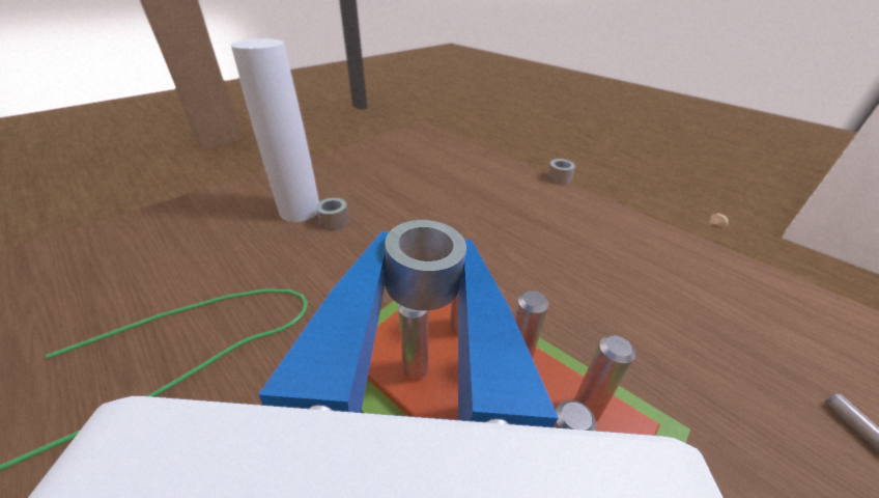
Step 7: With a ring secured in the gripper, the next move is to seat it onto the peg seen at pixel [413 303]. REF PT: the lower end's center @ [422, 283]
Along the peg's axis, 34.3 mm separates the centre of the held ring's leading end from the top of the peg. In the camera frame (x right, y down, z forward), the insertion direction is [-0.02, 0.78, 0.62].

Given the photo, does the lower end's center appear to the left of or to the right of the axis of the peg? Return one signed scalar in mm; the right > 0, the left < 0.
4
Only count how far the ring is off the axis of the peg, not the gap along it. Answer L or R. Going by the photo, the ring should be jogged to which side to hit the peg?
L
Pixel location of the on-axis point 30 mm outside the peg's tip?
[411, 252]
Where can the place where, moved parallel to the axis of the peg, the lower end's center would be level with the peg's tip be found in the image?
[423, 343]
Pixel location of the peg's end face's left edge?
[402, 303]
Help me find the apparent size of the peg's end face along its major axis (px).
22
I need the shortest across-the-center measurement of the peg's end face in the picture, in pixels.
16
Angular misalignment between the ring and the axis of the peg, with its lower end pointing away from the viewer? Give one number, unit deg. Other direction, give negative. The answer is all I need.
1
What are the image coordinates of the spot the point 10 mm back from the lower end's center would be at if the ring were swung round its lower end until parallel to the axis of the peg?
[422, 262]
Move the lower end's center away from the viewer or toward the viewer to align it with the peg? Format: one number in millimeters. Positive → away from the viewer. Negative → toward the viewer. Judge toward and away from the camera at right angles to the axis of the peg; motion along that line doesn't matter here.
23
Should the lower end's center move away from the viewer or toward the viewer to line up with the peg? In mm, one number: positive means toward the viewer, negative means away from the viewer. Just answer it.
-23
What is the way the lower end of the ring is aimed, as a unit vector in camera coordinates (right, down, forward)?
[-0.10, 0.77, 0.63]
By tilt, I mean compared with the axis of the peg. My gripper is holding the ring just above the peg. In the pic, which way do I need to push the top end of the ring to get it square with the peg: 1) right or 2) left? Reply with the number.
2
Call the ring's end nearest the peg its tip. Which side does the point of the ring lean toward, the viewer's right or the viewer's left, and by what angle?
The viewer's left, 4°
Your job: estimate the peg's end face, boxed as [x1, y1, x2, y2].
[402, 295, 424, 311]
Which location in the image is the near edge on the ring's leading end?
[423, 311]
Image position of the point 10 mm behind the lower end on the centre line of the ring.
[424, 262]
